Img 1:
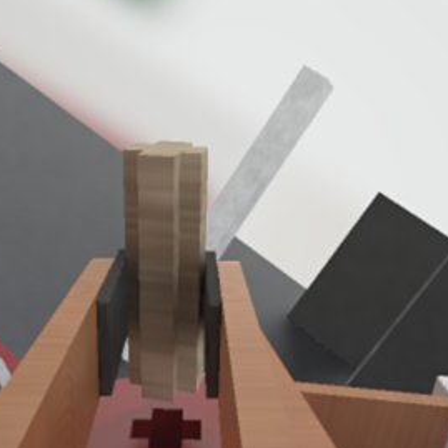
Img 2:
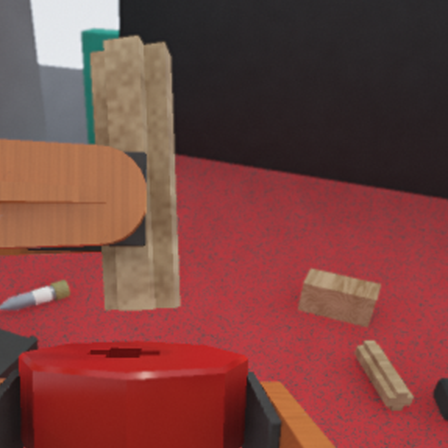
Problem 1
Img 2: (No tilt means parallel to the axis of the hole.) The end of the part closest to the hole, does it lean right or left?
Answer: It leans right.
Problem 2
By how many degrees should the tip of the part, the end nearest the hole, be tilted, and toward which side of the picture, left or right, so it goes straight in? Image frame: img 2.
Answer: 3° to the left
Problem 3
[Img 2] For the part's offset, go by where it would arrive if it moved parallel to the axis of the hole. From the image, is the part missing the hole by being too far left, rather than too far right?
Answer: No
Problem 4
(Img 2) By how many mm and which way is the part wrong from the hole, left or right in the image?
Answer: 4.6 mm right
